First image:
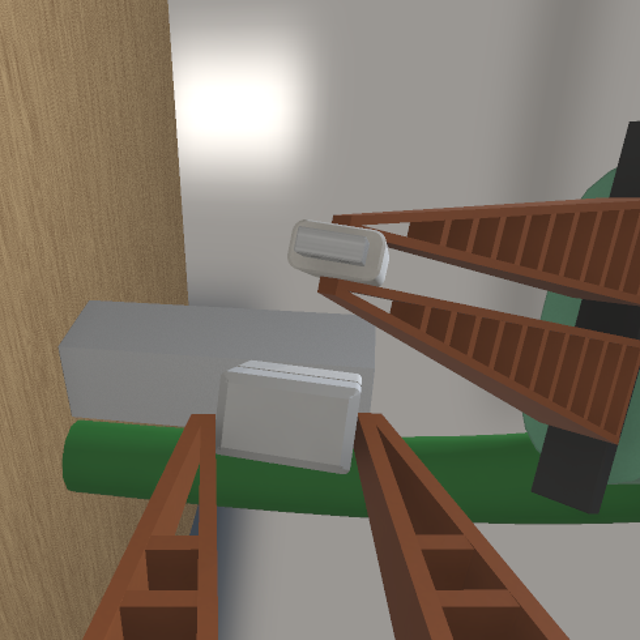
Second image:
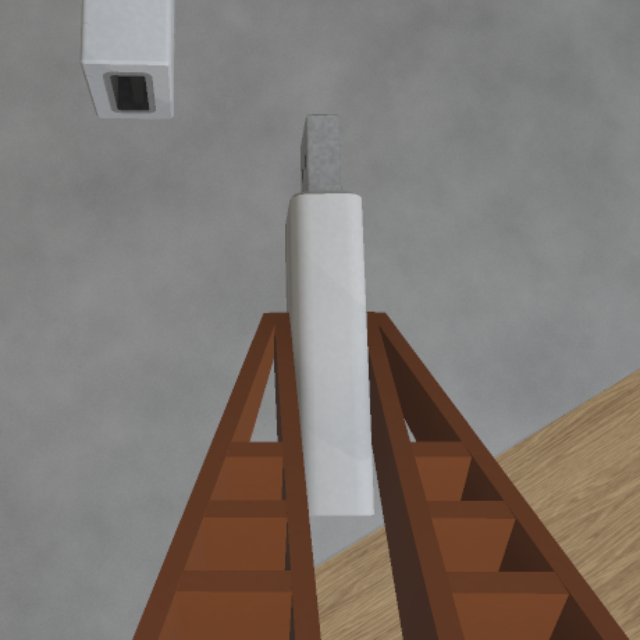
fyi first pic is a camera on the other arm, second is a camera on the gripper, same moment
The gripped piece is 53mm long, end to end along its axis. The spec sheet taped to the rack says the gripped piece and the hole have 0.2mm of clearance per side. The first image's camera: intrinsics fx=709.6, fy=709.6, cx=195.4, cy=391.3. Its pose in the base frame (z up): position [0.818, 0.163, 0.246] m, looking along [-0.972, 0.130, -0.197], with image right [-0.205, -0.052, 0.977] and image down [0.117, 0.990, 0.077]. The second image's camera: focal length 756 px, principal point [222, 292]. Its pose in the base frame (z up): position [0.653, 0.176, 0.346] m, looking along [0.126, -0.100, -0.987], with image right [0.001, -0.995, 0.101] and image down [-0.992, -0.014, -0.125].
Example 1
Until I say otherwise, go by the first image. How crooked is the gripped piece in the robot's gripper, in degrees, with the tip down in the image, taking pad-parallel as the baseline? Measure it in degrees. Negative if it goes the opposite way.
0
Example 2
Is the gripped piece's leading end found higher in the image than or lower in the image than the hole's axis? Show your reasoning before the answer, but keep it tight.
Tip at [329, 244], hole at [299, 401]
Gap along the axis ≈ 5.8 mm
Pushed straight in, it lands at [327, 241]
Its miss has a component of 160.9 px up in the image
Scale that way ≈ 5.93 px/mm
Offset = 160.9 / 5.93 = 27.1 mm
=> higher
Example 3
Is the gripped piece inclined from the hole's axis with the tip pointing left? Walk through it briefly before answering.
Tip at [329, 244]
50 mm back along its center line: [349, 262]
If it were straight, that would be at [340, 261]
The difference has a component of 9.2 px right
At about 4.22 px/mm, that's 9.2 / 4.22 = 2.2 mm
Its back end leans asin(2.2 / 50) = 3° that way, so its tip points left
=> yes
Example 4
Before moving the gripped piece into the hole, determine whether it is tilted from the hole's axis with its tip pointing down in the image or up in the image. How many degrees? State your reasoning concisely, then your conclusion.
Tip at [329, 244]
50 mm back along its center line: [349, 262]
If it were straight, that would be at [340, 261]
The difference has a component of 1.2 px down in the image
At about 4.19 px/mm, that's 1.2 / 4.19 = 0.3 mm
Its back end leans asin(0.3 / 50) = 0° that way
=> 0°
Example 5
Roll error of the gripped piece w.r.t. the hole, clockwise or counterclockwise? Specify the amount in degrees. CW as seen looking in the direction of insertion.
counterclockwise, 4°
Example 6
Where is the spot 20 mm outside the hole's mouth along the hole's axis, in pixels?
[308, 388]
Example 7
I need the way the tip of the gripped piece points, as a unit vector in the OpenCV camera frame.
[-0.28, 0.11, -0.96]
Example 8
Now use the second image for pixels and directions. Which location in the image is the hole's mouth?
[130, 93]
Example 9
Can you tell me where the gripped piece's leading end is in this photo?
[318, 131]
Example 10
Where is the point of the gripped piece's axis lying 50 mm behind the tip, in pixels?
[328, 485]
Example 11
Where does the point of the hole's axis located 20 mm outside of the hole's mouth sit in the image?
[128, 226]
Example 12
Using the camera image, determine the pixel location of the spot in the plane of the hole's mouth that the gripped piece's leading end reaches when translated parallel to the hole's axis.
[317, 93]
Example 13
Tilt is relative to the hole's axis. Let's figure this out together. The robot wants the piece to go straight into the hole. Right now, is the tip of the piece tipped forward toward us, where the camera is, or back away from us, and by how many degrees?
Back away from us, 3 degrees.
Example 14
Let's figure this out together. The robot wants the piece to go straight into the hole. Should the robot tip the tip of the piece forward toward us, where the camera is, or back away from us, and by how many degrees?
Forward toward us, 3 degrees.
